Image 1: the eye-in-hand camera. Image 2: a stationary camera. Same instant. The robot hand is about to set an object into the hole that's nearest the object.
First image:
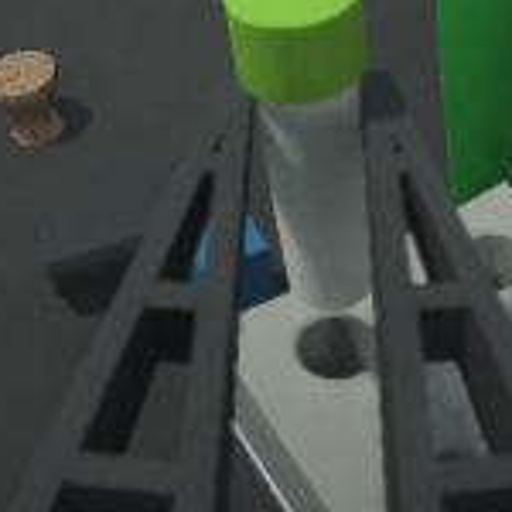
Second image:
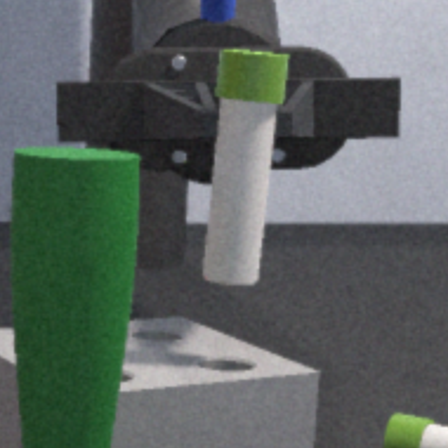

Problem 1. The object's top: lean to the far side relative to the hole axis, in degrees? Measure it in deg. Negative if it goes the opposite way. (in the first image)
1.4
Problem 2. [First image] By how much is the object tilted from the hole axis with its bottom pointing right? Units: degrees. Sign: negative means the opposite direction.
2.5
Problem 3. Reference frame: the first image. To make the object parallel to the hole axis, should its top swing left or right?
right
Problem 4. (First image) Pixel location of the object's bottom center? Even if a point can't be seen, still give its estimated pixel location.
(333, 280)
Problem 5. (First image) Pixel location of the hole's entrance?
(337, 344)
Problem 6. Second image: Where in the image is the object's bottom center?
(229, 280)
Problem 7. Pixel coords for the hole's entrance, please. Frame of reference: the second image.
(225, 363)
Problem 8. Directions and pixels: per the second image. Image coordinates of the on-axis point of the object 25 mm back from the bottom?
(239, 193)
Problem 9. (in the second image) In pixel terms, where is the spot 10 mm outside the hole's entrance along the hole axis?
(227, 329)
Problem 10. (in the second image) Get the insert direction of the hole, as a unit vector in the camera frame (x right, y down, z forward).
[-0.05, 0.98, 0.21]
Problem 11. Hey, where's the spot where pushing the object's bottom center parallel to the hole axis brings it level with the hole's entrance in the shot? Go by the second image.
(224, 362)
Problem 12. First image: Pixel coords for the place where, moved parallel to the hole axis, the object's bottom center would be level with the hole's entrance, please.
(338, 348)
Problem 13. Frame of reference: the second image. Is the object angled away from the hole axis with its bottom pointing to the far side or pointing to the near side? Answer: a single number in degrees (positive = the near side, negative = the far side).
-1.2
